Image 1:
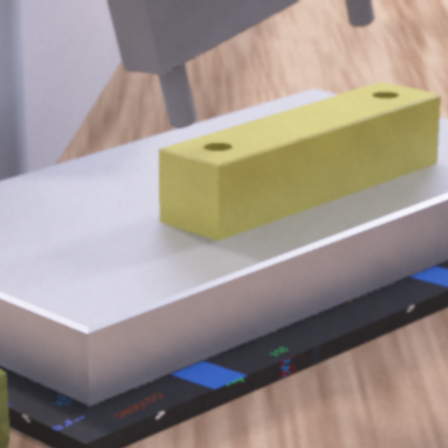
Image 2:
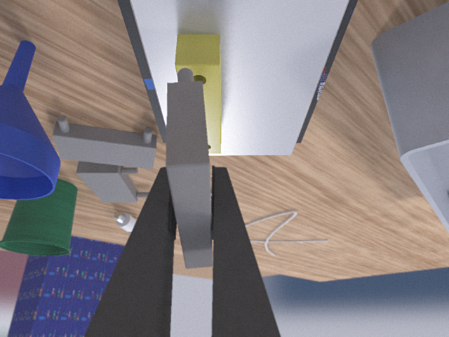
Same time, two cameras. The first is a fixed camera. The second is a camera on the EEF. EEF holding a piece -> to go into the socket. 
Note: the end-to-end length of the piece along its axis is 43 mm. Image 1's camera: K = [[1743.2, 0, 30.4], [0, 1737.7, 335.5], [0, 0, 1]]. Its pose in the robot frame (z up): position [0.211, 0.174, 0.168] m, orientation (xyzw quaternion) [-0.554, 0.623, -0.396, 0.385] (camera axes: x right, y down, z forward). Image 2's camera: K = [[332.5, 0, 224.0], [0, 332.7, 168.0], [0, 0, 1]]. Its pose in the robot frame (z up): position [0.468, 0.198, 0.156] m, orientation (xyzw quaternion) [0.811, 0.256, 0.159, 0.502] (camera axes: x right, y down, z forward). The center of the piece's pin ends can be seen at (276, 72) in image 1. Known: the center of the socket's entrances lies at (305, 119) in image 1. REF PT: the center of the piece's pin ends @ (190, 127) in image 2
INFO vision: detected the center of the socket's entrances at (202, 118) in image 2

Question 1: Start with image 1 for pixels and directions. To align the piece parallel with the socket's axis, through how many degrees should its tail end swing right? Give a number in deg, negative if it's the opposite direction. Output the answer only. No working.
12
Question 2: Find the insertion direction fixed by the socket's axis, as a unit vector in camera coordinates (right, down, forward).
[0.04, 0.92, 0.39]
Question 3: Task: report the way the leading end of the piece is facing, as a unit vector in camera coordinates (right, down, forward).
[0.26, 0.87, 0.43]
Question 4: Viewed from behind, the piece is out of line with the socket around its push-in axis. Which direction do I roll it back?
Counterclockwise
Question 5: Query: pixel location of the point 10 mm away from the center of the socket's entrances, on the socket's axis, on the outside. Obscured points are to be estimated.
(306, 68)
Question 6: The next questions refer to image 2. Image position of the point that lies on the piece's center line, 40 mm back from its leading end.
(194, 221)
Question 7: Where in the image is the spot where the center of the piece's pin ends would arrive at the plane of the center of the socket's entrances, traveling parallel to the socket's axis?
(191, 100)
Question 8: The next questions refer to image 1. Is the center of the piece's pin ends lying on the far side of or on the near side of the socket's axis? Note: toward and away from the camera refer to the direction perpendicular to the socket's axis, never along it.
near side
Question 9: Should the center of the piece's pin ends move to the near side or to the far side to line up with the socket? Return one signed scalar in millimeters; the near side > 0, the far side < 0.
-11.4
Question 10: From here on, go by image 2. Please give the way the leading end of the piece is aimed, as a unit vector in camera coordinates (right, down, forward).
[-0.10, -0.78, 0.62]
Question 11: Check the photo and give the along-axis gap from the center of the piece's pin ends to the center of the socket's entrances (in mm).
12.3 mm
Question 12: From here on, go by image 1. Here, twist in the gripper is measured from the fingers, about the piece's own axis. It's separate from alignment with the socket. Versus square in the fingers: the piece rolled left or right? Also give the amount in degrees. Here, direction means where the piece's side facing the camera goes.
left, 1°
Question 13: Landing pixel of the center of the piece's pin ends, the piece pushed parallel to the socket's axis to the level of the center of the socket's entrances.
(275, 137)
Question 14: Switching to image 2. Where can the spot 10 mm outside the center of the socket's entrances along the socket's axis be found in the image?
(202, 138)
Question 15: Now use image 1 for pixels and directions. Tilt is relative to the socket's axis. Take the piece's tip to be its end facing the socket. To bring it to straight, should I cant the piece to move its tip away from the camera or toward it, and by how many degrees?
Tip toward the camera, 5°
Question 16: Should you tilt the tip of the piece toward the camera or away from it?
toward
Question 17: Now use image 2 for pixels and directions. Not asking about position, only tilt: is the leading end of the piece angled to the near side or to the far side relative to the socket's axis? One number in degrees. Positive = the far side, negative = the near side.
12
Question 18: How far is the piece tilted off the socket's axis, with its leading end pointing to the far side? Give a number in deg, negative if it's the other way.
12
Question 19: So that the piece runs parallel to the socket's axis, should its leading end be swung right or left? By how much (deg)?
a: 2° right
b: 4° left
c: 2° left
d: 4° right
d
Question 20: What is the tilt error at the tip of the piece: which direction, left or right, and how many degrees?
Left, 4°
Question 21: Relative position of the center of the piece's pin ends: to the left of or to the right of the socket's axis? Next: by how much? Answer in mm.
left, 4.8 mm
